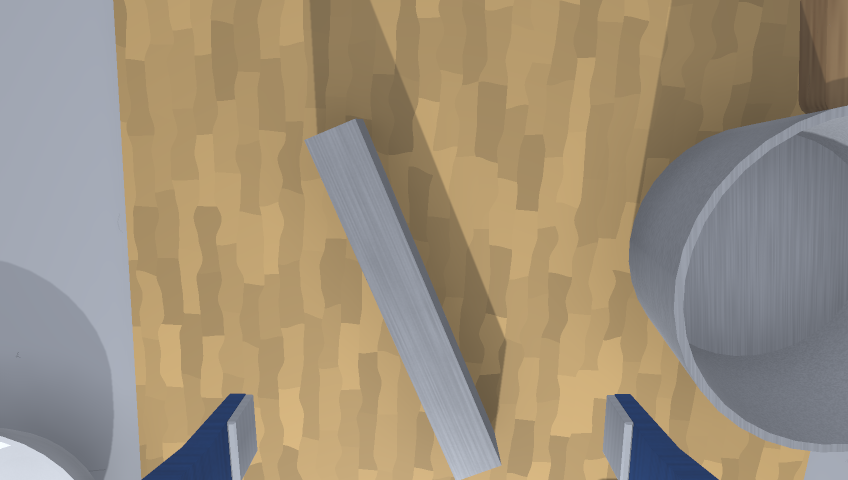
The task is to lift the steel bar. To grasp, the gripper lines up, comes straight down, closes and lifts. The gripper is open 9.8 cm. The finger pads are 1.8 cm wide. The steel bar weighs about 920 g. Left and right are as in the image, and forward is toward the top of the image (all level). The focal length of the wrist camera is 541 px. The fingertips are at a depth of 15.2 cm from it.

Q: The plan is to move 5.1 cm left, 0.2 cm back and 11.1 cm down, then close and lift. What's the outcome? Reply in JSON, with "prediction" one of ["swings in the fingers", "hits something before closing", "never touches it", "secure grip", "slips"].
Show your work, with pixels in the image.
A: Open fingertips: [222, 302] and [424, 302]
Their height above the table: 1.3 cm
Way in: a finger hits the steel bar at [428, 295].
Answer: {"prediction": "hits something before closing"}
